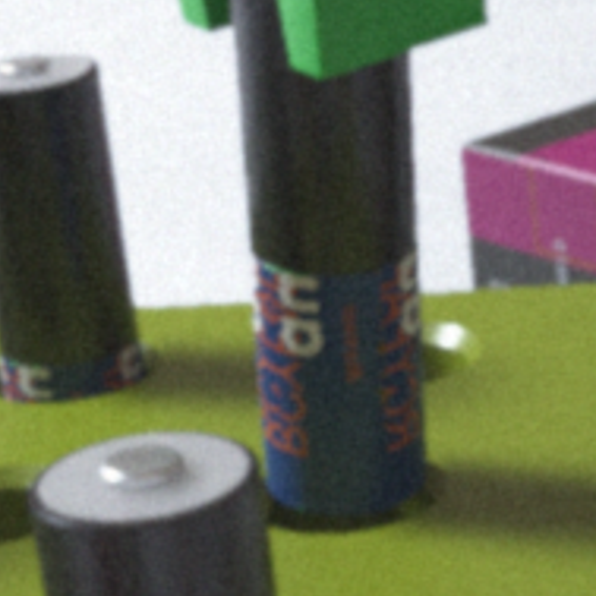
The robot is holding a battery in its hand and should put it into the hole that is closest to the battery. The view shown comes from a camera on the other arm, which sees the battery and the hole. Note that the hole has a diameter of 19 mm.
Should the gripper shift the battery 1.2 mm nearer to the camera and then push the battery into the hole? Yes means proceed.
No. Swing the battery's top 3° to the left and 6° further from the camera, pivoting on its leading end. Then make that move, and push it straight in.
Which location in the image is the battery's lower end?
(347, 478)
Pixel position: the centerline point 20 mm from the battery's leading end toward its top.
(338, 318)
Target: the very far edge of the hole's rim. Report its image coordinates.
(343, 458)
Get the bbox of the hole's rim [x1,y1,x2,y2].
[263, 457, 430, 527]
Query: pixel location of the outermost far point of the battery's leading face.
(343, 440)
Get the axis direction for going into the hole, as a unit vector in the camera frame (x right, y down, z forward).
[0.09, 0.91, 0.41]
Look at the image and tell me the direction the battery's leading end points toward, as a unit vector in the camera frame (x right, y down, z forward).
[0.03, 0.87, 0.50]
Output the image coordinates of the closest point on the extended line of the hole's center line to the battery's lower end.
(345, 482)
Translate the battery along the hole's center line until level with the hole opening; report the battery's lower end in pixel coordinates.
(348, 486)
